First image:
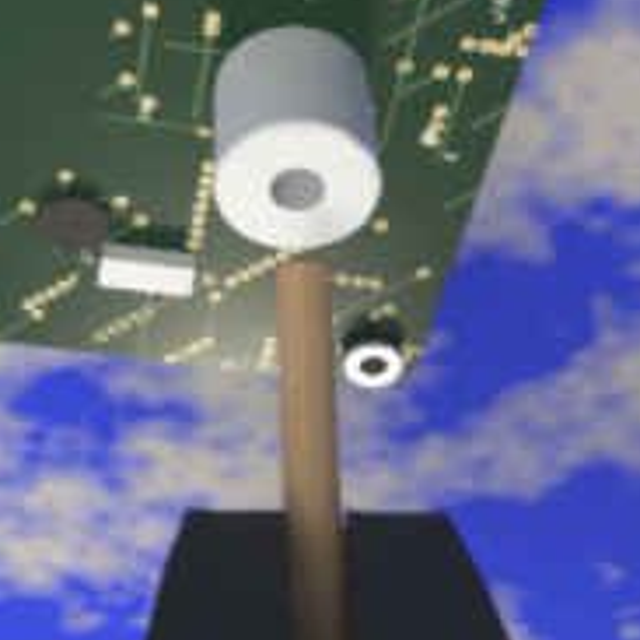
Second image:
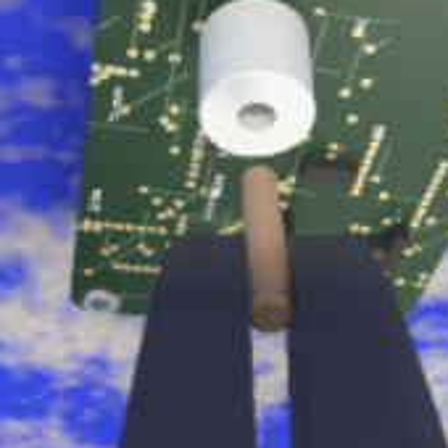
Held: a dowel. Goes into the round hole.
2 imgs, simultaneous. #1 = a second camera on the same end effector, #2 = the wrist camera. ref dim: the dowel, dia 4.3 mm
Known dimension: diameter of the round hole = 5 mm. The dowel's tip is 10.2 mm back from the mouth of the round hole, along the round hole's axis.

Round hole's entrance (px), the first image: x=297, y=189
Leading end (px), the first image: x=302, y=266
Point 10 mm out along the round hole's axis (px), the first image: x=302, y=271
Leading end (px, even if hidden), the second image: x=259, y=180
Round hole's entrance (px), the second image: x=257, y=117
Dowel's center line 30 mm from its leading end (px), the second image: x=270, y=310
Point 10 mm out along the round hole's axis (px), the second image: x=259, y=175
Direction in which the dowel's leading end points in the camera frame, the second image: [0.01, -0.48, 0.88]
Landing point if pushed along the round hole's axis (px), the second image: x=256, y=121
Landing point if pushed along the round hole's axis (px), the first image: x=297, y=183
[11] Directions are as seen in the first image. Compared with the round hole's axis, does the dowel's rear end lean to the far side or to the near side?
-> Far side
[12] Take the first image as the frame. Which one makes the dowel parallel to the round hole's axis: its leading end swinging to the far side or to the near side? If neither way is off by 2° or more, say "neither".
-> Far side
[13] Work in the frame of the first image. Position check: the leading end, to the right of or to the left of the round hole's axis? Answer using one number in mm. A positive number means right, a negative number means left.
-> 0.1
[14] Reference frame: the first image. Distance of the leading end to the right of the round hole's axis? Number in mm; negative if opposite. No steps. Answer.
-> 0.1
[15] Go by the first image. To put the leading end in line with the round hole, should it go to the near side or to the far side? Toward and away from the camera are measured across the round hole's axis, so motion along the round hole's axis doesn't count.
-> Far side
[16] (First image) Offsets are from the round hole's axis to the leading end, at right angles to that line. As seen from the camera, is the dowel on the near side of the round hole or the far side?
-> near
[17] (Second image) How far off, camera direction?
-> 0.7 mm too far from the camera.
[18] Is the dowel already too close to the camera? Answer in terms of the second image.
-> No
